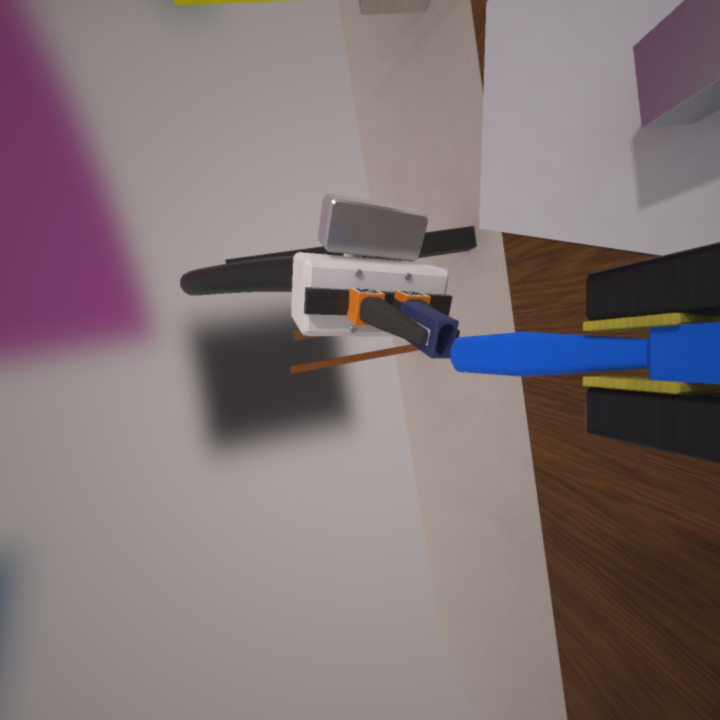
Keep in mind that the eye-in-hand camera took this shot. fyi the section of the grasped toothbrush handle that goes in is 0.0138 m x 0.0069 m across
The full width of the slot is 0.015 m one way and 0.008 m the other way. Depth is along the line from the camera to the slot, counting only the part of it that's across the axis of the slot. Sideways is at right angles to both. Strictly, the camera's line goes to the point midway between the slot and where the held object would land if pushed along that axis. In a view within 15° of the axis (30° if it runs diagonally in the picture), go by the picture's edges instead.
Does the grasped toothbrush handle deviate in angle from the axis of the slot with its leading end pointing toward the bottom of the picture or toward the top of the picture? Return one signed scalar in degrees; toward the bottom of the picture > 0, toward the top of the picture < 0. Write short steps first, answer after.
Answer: Leading end at [455, 354]
50 mm back along its center line: [558, 354]
If it were straight, that would be at [550, 414]
The difference has a component of 55.7 px toward the top of the picture
At about 3.7 px/mm, that's 55.7 / 3.7 = 15.1 mm
Its back end leans asin(15.1 / 50) = 18° that way, so its leading end points toward the bottom of the picture
So: +18
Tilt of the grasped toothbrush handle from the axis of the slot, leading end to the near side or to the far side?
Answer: far side
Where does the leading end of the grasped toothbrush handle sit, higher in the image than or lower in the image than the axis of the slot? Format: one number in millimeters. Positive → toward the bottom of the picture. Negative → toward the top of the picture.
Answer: +3.1
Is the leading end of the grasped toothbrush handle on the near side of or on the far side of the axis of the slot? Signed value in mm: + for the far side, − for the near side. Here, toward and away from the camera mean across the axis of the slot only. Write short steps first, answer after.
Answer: Leading end at [455, 354], slot at [445, 340]
Gap along the axis ≈ 18.4 mm
Pushed straight in, it lands at [433, 340]
Its miss has a component of 9.6 px to the near side
Scale that way ≈ 1.84 px/mm
Offset = 9.6 / 1.84 = 5.2 mm
So: -5.2
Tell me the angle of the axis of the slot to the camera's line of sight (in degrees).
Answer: 36
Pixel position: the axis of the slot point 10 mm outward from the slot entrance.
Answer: [457, 347]
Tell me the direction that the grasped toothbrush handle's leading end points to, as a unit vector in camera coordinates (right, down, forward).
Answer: [-0.32, -0.01, 0.95]
